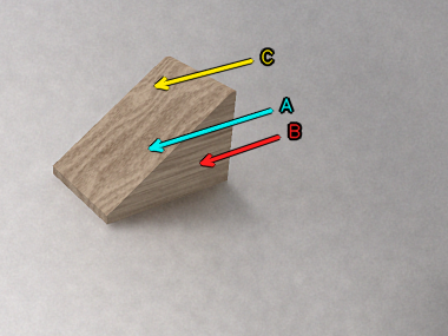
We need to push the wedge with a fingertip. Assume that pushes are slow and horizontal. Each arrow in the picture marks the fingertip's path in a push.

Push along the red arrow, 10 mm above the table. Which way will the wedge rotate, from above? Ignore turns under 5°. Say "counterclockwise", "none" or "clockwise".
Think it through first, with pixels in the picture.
The push goes from [278, 137] to [202, 163].
In the picture, it goes mostly left.
The center of mass is at [156, 142].
The push's line passes below the center of mass.
Pushing left, below the center of mass, turns it clockwise.
Answer: clockwise
